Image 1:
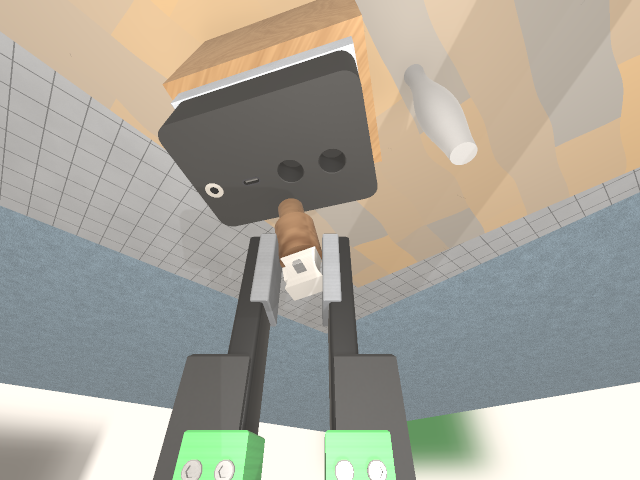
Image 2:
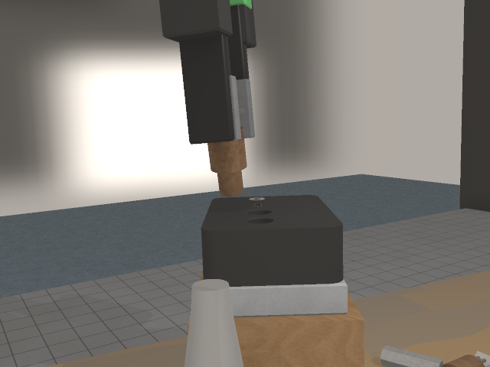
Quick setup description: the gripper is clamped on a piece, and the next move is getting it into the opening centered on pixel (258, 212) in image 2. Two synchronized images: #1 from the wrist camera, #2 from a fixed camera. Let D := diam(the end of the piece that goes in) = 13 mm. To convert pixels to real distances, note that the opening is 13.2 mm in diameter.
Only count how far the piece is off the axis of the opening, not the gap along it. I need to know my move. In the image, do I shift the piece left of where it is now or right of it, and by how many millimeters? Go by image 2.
Right of it, 14.2 mm
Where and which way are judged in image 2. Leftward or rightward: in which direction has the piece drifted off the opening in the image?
Leftward
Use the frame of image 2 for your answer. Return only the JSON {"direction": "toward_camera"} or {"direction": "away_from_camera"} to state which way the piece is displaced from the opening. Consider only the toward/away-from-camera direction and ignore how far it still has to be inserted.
{"direction": "away_from_camera"}
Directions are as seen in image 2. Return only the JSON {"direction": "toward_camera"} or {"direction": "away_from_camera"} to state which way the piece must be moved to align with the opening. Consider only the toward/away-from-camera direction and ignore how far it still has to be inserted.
{"direction": "toward_camera"}
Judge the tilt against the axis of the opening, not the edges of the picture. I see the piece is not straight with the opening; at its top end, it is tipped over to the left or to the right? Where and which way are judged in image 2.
It is tipped to the left.
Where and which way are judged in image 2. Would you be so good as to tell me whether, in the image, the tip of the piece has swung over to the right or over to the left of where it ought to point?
It has swung 4° over to the right.
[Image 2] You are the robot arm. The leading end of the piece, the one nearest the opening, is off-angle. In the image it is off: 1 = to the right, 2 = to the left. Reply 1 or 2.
1
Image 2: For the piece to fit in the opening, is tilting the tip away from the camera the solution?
No
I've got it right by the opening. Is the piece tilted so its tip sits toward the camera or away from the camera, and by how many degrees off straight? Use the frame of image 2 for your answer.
Tip away from the camera, 12°
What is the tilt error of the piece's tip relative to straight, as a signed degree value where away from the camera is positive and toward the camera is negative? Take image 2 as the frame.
+12°
